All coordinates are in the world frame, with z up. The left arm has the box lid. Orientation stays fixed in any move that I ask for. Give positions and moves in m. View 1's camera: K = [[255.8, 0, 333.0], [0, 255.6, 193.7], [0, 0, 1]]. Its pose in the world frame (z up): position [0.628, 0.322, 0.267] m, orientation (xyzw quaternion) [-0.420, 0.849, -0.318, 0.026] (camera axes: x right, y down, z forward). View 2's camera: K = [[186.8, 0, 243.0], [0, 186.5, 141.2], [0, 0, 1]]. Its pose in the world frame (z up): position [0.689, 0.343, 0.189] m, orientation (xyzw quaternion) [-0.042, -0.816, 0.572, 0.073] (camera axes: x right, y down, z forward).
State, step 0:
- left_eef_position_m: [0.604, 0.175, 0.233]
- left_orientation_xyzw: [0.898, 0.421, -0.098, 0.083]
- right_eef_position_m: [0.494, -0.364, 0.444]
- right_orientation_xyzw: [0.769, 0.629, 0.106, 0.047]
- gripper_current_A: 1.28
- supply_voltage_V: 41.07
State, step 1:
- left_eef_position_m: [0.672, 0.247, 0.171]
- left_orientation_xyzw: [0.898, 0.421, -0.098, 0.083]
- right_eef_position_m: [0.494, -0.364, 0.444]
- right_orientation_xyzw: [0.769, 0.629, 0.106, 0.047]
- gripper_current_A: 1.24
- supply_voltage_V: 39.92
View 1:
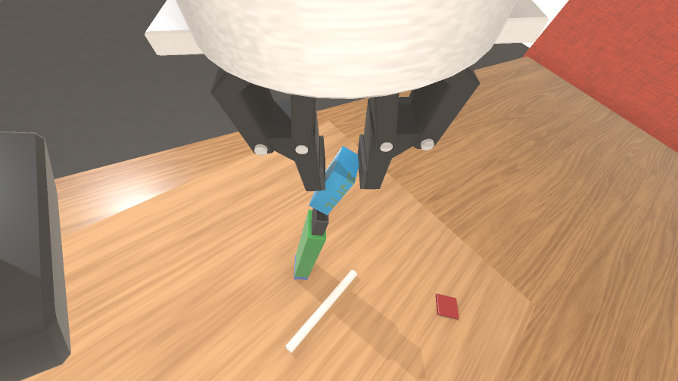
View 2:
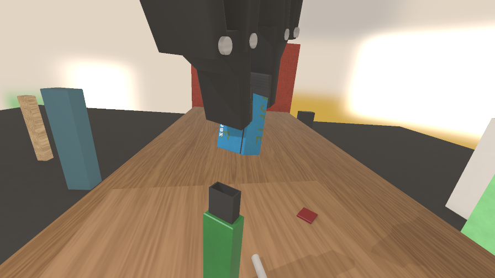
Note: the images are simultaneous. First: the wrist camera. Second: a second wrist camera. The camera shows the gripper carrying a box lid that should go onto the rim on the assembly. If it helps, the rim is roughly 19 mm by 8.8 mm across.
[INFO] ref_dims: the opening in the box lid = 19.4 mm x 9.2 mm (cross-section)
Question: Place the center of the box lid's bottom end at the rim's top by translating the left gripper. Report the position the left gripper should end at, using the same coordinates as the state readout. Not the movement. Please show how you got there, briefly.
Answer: Now at [0.672, 0.247, 0.171]
Move by [0.005, -0.011, -0.031]
x: 0.672 + 0.005 = 0.677
y: 0.247 - 0.011 = 0.236
z: 0.171 - 0.031 = 0.140
=> [0.677, 0.236, 0.140]

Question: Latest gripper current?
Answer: 1.24 A

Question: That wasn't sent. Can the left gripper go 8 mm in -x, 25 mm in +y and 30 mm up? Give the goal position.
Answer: [0.664, 0.272, 0.201]
